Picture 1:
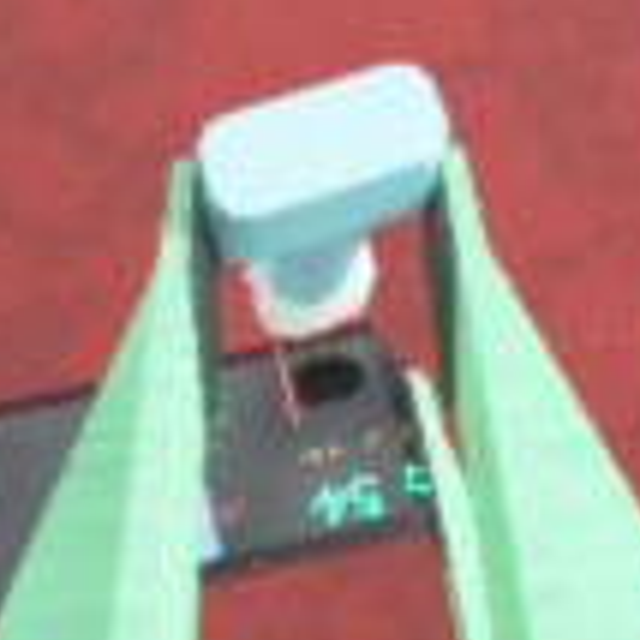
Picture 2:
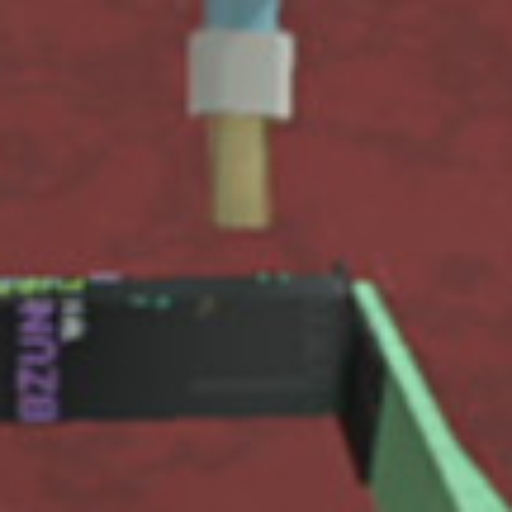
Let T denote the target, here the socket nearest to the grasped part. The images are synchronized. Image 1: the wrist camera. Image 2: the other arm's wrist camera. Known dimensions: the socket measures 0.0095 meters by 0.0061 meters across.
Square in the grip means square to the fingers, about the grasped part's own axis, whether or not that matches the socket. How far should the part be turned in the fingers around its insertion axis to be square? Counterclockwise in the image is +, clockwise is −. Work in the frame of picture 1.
-16°
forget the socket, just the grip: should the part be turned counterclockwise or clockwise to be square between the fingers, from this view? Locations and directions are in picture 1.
clockwise
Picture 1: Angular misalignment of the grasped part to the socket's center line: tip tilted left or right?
left
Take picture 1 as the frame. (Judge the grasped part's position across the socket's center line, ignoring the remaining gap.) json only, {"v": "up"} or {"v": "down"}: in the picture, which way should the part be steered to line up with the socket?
{"v": "down"}
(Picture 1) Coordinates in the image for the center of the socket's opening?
[326, 379]
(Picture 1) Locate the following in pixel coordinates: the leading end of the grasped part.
[305, 316]
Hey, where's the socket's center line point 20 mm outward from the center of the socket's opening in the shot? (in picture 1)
[325, 351]
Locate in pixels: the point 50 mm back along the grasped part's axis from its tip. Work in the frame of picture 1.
[316, 211]
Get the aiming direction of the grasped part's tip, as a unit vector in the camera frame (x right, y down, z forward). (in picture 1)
[-0.05, 0.36, 0.93]
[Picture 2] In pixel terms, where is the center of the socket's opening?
[253, 274]
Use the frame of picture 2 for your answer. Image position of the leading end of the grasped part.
[236, 227]
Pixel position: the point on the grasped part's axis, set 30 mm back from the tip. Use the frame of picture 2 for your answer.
[240, 16]
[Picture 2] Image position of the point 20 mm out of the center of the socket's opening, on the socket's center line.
[250, 126]
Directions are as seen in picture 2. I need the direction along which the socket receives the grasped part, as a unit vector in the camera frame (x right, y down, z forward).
[0.01, 1.00, -0.03]
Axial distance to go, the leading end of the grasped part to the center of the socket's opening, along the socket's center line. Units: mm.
6 mm
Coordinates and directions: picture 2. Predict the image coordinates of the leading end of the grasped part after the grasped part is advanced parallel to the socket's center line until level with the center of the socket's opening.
[237, 273]
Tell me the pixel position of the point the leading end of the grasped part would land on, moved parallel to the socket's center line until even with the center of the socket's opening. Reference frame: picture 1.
[306, 326]
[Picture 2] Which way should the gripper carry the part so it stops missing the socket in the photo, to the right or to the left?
It should carry it to the right.
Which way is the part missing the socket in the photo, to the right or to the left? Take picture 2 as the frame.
It's missing it to the left.
